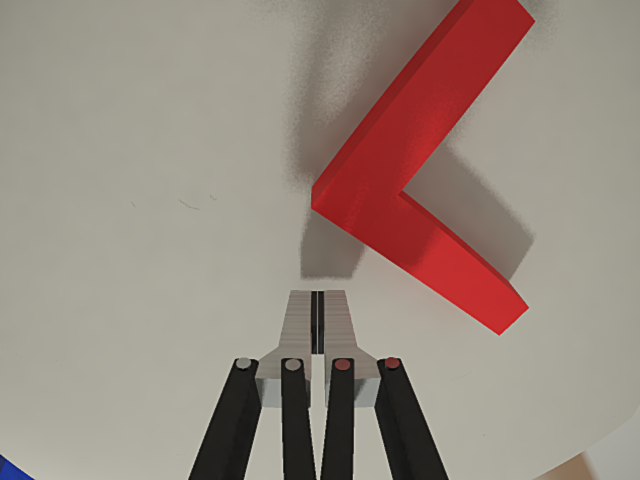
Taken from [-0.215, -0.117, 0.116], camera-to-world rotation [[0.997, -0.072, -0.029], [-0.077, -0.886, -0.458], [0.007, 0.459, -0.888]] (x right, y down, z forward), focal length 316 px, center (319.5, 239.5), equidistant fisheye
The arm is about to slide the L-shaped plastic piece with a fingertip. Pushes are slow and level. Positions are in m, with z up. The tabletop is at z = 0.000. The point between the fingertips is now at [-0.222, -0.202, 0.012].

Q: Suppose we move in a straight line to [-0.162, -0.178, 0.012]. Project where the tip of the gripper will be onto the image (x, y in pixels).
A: [460, 246]

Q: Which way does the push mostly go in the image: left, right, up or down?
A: right

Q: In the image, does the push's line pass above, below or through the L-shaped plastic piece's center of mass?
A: Below it

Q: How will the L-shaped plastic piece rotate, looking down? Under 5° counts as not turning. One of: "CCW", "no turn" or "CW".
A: CCW
